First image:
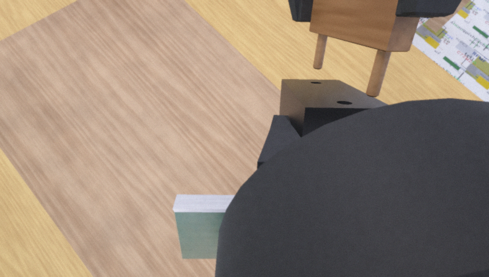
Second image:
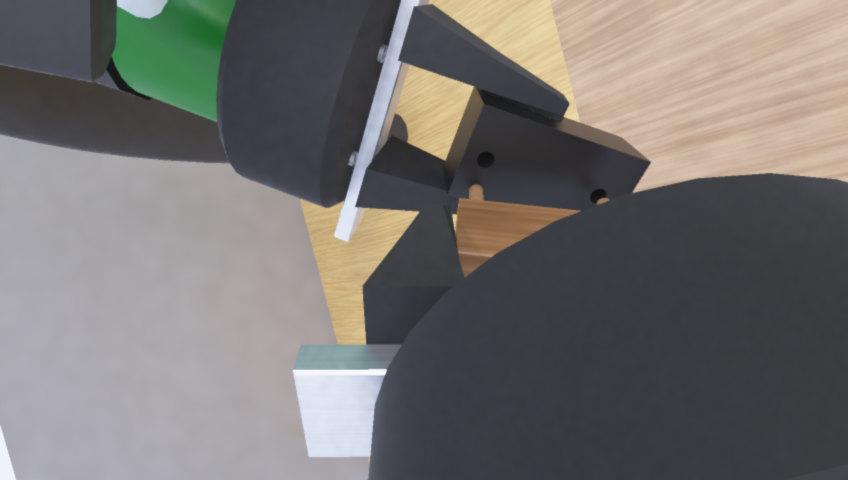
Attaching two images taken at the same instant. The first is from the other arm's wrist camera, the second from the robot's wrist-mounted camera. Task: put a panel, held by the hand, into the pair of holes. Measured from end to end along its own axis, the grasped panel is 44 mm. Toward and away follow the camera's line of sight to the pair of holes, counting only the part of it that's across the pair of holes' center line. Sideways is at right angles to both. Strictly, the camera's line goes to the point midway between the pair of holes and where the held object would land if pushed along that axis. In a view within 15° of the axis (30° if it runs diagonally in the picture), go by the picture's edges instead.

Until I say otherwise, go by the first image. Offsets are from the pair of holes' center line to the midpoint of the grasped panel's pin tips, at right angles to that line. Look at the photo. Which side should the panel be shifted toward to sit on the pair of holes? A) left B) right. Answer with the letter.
A
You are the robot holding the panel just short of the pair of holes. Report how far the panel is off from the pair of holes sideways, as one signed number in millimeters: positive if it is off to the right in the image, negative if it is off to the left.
+4.3 mm
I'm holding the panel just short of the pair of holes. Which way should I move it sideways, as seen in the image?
Left.
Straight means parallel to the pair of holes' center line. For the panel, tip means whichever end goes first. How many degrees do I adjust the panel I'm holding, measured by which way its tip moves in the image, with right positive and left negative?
3°
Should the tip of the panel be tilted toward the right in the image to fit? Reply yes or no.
yes
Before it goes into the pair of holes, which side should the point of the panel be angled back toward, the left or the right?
It should be angled back toward the right.
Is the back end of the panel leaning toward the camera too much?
Yes
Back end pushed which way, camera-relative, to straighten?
Away from the camera.
